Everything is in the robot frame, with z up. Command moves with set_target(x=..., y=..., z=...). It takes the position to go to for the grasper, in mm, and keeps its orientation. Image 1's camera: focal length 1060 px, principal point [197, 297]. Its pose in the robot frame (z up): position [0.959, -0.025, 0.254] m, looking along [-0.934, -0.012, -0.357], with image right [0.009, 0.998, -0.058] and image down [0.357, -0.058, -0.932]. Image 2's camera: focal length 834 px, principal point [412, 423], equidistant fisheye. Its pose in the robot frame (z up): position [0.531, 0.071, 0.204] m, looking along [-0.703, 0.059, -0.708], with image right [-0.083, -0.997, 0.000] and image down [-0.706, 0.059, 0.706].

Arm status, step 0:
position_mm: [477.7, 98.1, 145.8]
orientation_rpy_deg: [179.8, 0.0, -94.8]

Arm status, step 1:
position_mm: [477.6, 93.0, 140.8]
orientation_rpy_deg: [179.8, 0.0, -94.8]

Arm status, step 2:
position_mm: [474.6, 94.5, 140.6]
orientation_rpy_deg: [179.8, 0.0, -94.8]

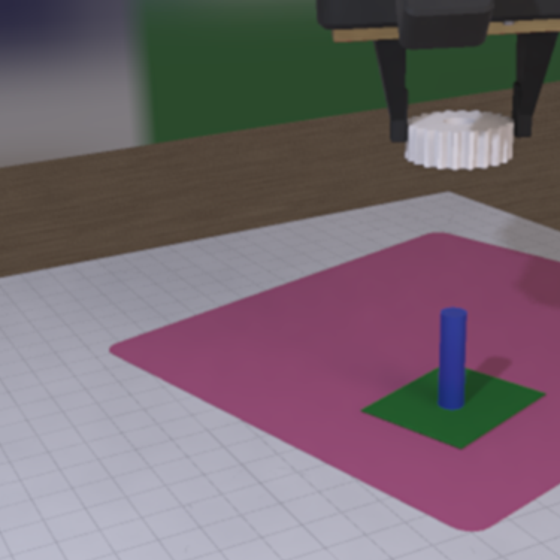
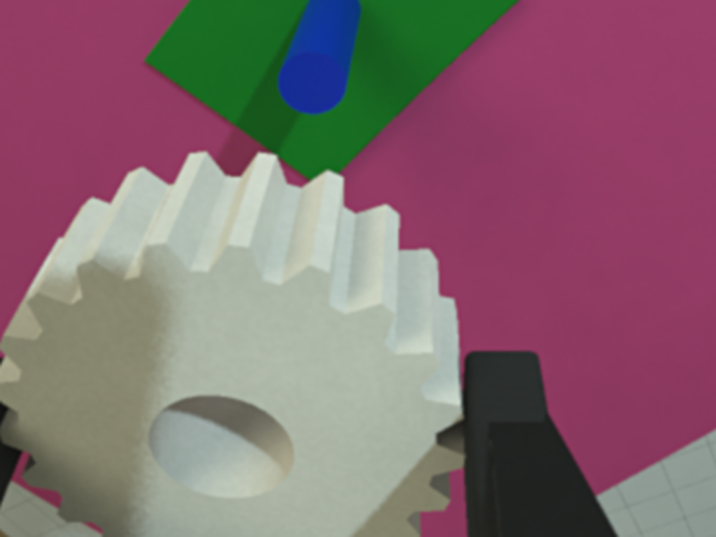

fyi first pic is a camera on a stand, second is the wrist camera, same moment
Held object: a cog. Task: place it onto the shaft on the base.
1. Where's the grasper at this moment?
[474.6, 94.5, 140.6]
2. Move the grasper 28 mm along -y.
set_target(x=474.6, y=66.5, z=140.6)
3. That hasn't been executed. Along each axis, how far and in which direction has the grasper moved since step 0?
[-3.1, -3.6, -5.2]
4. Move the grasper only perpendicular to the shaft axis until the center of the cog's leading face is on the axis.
set_target(x=474.7, y=94.5, z=140.6)
